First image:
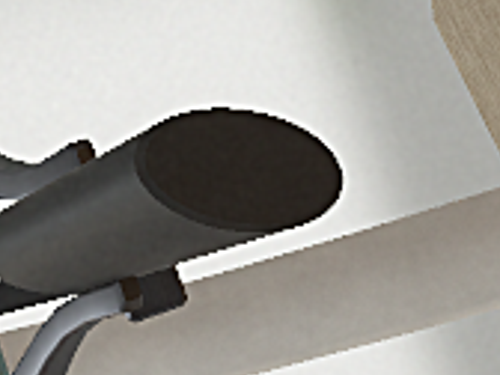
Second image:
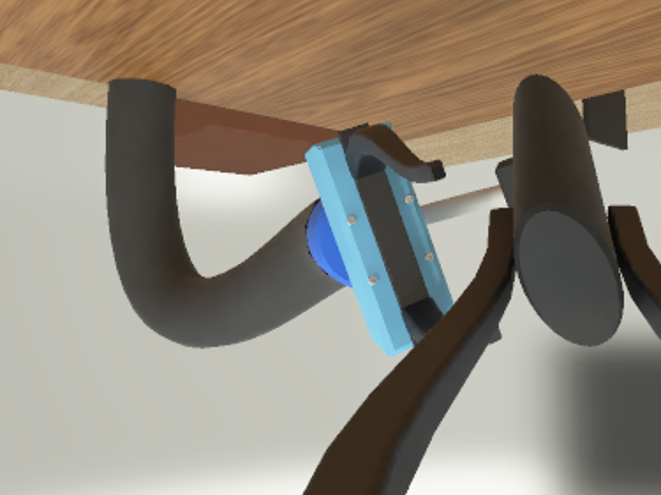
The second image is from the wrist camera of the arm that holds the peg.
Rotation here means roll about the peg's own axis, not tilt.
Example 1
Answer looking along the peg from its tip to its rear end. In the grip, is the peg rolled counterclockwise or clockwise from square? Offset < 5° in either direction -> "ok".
clockwise
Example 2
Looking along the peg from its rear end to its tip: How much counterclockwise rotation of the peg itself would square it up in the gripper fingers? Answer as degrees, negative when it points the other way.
-18.3
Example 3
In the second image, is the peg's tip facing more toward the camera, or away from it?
away
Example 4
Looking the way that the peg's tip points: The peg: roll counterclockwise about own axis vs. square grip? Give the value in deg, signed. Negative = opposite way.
18.3
